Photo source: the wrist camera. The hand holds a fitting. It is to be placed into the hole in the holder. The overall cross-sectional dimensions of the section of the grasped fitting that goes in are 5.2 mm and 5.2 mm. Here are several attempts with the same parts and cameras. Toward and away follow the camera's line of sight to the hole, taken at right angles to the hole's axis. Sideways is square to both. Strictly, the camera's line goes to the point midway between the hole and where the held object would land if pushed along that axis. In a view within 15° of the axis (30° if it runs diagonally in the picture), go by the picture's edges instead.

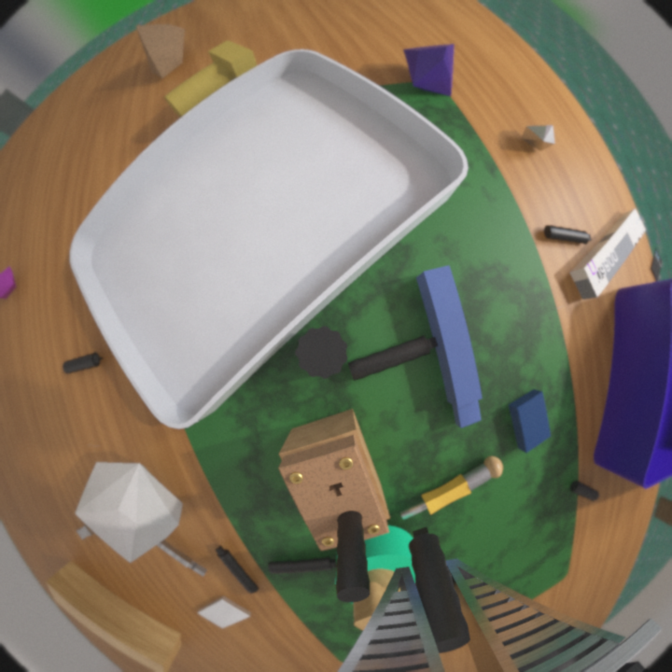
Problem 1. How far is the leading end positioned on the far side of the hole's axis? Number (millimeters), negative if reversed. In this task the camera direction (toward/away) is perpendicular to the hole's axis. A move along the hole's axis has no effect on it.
14
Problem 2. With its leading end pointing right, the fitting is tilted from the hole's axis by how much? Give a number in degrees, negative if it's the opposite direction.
5
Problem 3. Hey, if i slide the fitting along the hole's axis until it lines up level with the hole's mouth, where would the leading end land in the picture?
(408, 504)

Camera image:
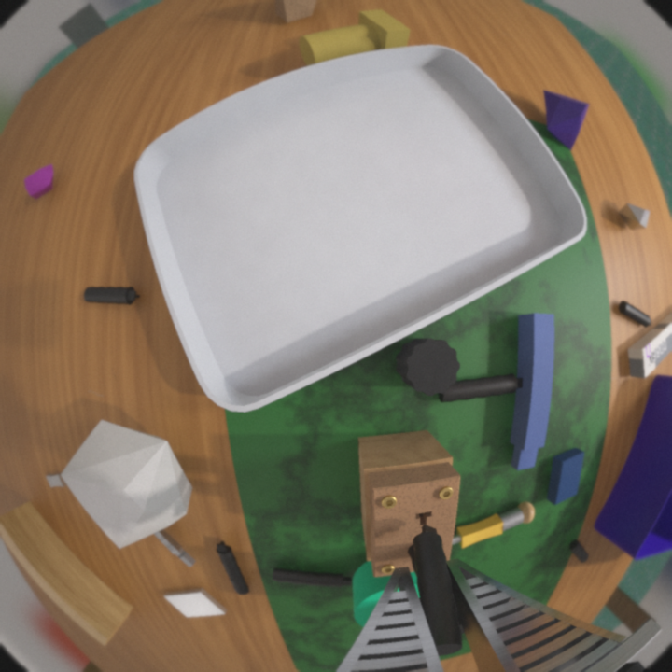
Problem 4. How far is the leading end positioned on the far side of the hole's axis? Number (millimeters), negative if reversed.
1
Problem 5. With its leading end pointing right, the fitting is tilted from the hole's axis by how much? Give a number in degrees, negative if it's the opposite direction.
9
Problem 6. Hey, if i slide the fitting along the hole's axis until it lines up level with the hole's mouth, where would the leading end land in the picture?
(422, 522)

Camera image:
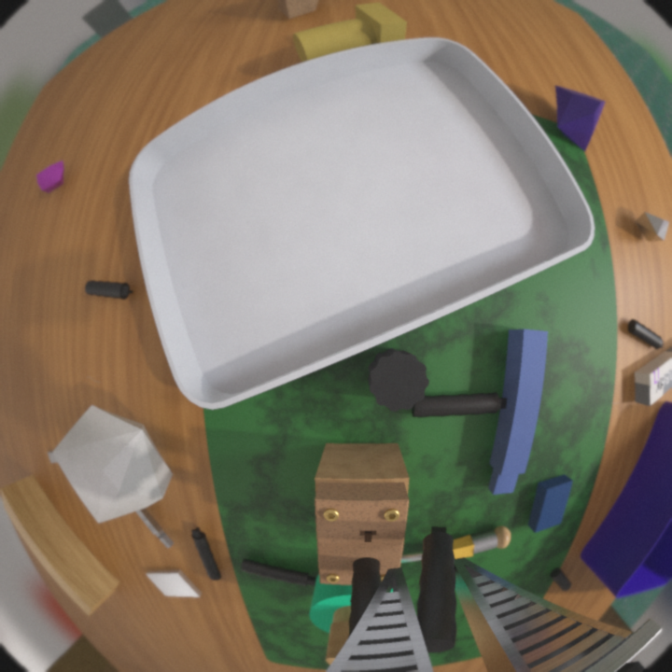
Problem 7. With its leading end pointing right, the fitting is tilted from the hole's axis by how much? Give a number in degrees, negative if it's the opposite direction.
12
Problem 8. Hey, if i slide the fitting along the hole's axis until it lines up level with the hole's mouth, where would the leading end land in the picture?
(436, 528)

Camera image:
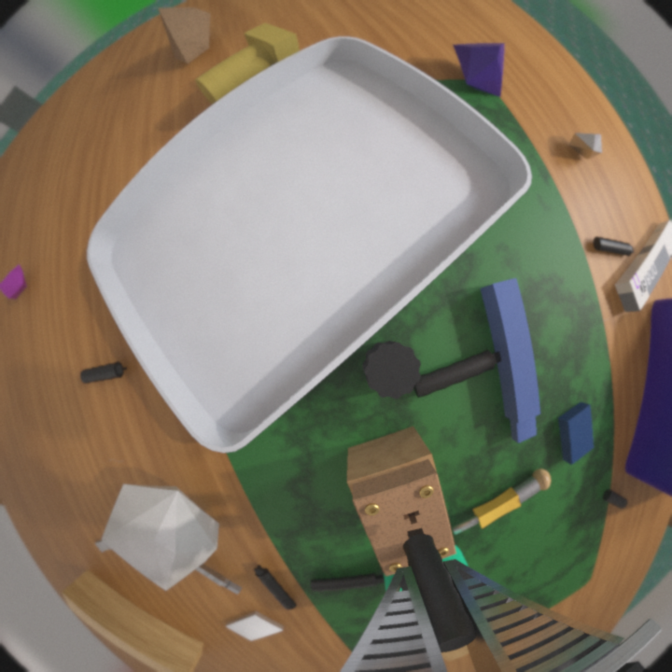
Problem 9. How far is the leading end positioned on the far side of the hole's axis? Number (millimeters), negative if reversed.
1
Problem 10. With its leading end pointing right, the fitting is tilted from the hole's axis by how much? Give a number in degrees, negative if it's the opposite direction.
-2
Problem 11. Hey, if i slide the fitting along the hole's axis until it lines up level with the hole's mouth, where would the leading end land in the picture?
(410, 520)

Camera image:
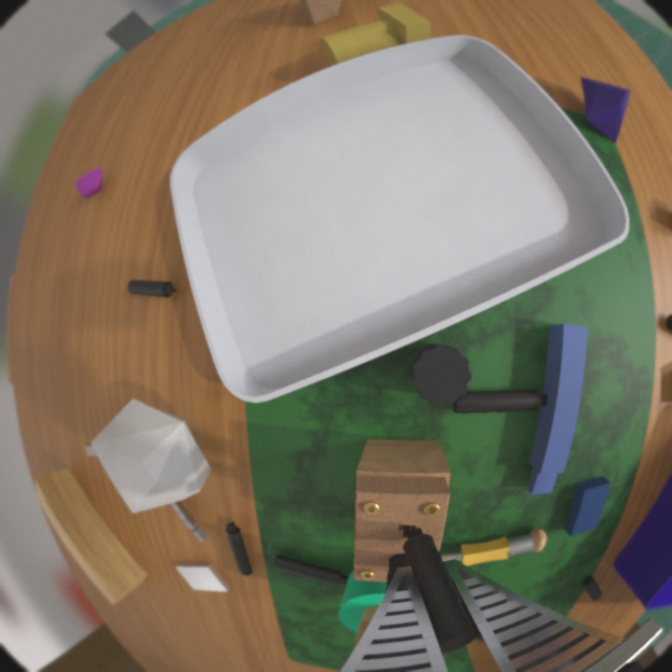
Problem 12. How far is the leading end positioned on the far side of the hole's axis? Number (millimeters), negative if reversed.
1
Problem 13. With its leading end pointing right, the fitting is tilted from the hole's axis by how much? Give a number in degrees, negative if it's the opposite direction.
-12
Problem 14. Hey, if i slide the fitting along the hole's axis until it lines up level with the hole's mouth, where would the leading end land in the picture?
(414, 533)

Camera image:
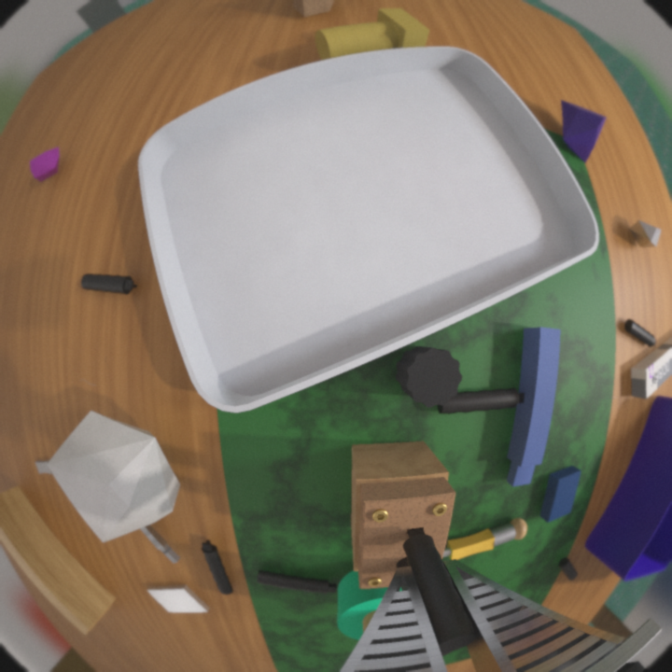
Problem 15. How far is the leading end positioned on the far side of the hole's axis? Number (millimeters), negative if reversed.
0
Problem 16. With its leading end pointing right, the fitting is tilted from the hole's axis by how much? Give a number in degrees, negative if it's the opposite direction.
0
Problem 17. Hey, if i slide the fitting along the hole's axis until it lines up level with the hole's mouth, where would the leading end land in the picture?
(414, 534)
